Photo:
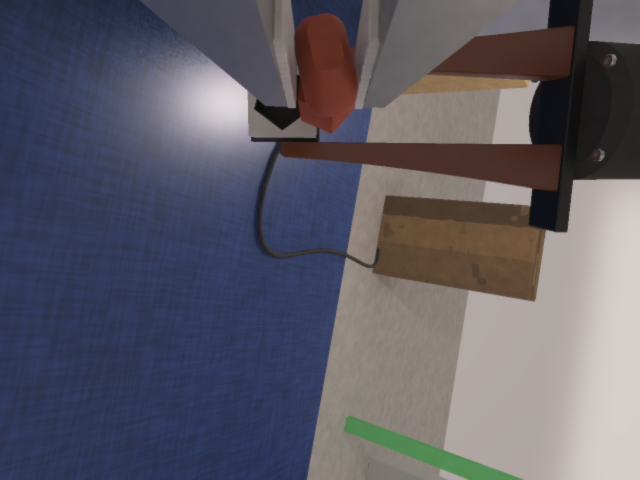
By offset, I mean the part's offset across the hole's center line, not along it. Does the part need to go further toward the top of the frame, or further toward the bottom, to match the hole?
Further toward the top
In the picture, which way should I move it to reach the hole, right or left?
left
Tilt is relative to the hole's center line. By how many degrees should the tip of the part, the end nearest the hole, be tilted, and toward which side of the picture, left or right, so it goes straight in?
2° to the left
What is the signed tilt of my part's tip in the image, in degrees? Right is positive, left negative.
2°
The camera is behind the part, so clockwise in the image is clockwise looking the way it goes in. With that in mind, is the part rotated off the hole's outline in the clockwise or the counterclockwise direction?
It's rotated off in the counterclockwise direction.
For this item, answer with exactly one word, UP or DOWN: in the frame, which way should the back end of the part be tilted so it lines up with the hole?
DOWN
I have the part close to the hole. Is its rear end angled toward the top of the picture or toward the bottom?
Top
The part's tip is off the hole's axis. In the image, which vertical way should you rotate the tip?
Up
